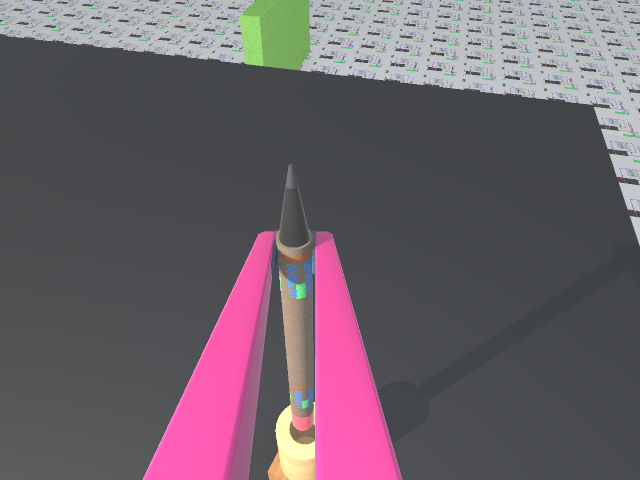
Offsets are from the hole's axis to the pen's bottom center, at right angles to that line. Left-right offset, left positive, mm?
0.7 mm

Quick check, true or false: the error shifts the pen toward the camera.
True
